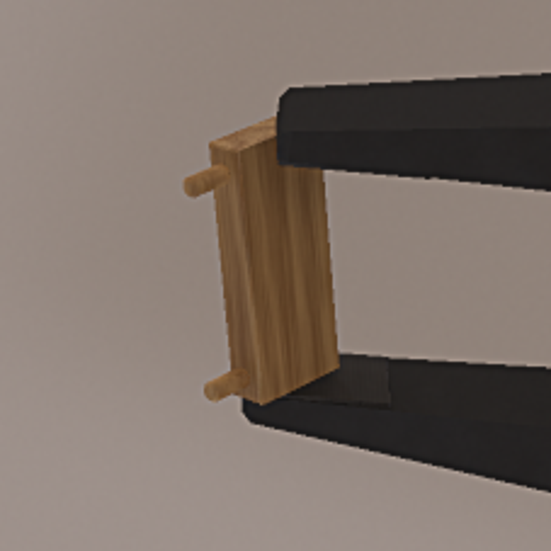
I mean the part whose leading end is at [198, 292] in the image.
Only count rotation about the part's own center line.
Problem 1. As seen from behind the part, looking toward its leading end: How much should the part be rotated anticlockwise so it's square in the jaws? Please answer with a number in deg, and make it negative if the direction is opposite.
16

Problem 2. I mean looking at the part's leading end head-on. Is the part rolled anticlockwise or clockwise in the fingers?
anticlockwise

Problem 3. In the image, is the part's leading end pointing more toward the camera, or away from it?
toward

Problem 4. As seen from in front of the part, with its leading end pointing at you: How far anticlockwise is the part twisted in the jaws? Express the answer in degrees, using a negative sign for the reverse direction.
16
